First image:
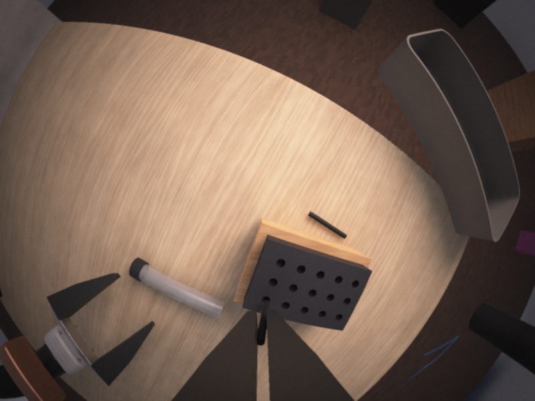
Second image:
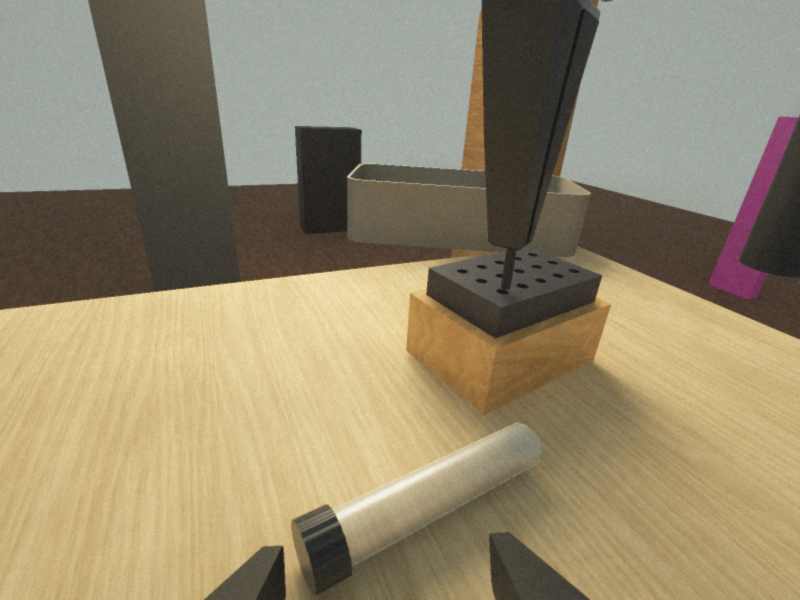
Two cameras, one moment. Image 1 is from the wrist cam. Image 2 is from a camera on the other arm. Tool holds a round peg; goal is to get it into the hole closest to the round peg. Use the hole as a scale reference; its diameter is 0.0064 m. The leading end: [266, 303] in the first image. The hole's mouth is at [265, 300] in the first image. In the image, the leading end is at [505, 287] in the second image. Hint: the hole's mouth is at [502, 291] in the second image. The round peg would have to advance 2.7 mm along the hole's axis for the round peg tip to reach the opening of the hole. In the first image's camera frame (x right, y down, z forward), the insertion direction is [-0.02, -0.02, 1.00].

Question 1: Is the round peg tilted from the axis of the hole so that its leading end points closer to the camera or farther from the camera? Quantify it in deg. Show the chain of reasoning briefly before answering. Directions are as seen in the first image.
If it were straight, the round peg would be seen about 29° from end-on
It's seen about 30° from end-on
Its rear end leans 30 - 29 = 1° farther from the camera, so its leading end points closer to the camera
Answer: Closer, 1°
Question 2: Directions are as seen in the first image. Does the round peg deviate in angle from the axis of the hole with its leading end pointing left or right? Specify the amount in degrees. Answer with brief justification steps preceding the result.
Leading end at [266, 303]
30 mm back along its center line: [262, 326]
If it were straight, that would be at [267, 326]
The difference has a component of 4.6 px left
At about 1.71 px/mm, that's 4.6 / 1.71 = 2.7 mm
Its rear end leans asin(2.7 / 30) = 5° that way, so its leading end points right
Answer: Right, 5°
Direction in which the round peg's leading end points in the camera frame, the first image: [0.07, -0.03, 1.00]
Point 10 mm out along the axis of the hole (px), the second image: [505, 273]
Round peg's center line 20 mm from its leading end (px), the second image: [511, 251]
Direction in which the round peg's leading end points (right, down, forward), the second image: [-0.01, 0.86, 0.51]
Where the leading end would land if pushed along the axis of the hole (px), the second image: [504, 292]
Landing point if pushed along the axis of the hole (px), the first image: [266, 301]
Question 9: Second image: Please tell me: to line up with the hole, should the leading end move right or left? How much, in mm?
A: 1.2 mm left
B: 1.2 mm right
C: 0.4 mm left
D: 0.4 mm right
A
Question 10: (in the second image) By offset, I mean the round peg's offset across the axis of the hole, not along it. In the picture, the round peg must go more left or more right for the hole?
More left
